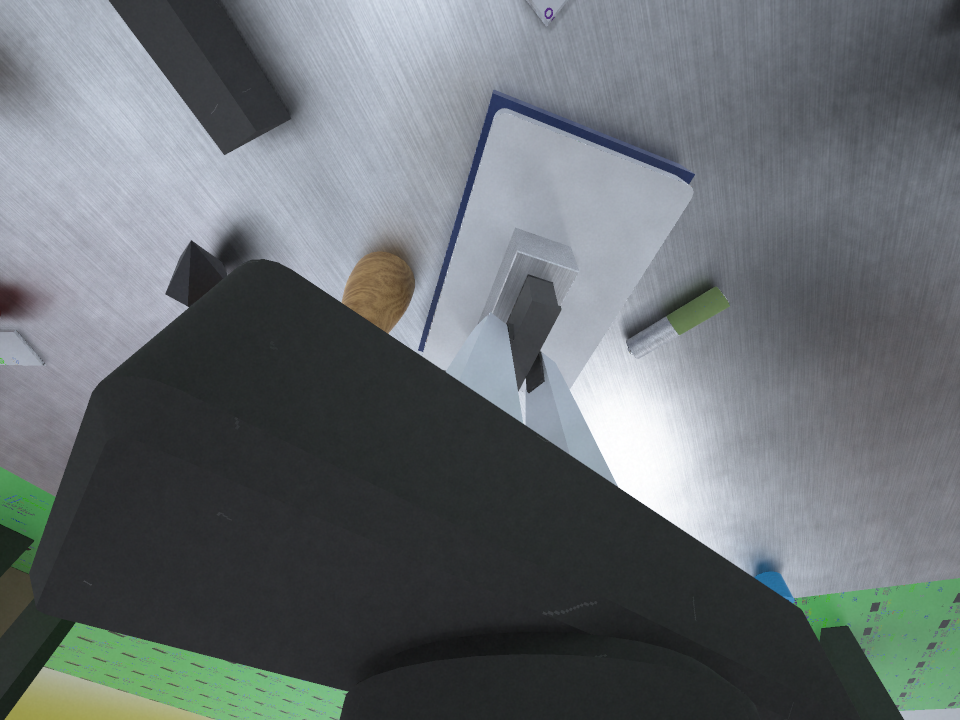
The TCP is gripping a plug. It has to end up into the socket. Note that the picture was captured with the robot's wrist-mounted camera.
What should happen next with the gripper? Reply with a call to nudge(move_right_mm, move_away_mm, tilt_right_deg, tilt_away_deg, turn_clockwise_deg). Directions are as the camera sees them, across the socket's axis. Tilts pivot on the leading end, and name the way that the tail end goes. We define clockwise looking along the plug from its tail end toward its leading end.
nudge(0.0, 0.0, 0, 0, 0)

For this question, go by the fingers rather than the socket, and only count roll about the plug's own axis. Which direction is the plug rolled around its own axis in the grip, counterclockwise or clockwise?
counterclockwise
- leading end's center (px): (518, 328)
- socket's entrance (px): (517, 327)
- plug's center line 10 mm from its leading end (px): (519, 345)
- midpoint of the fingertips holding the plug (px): (516, 343)
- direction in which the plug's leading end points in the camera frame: [0.04, -0.61, 0.79]
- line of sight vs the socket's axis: 33°
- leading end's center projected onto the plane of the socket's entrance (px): (517, 327)
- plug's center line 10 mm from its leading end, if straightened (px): (519, 345)
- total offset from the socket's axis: 0 mm
